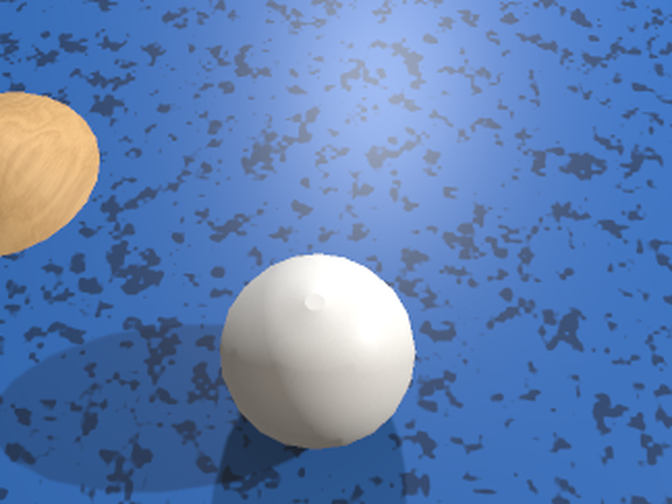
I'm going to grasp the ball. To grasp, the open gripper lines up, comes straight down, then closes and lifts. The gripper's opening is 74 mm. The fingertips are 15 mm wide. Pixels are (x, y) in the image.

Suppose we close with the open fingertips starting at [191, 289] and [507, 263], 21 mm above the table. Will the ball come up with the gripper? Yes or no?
No
